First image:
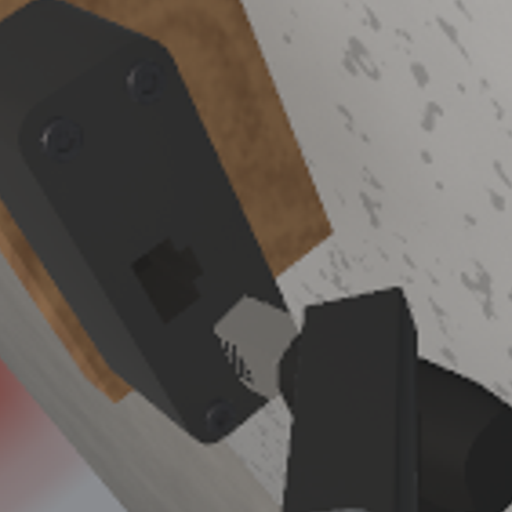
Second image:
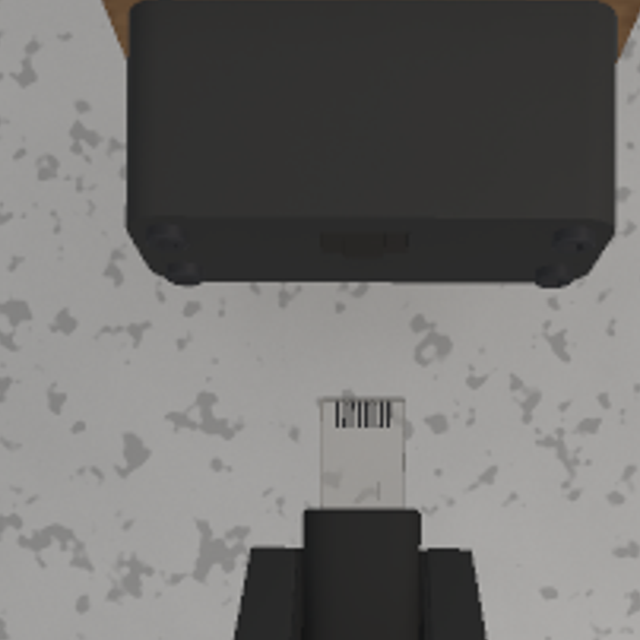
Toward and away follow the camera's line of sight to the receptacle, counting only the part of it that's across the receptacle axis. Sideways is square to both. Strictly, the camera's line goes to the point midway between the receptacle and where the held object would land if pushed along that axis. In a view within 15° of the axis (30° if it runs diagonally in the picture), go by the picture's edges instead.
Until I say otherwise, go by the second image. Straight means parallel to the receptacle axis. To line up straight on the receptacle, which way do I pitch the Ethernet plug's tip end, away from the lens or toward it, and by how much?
Away from the lens, 7°
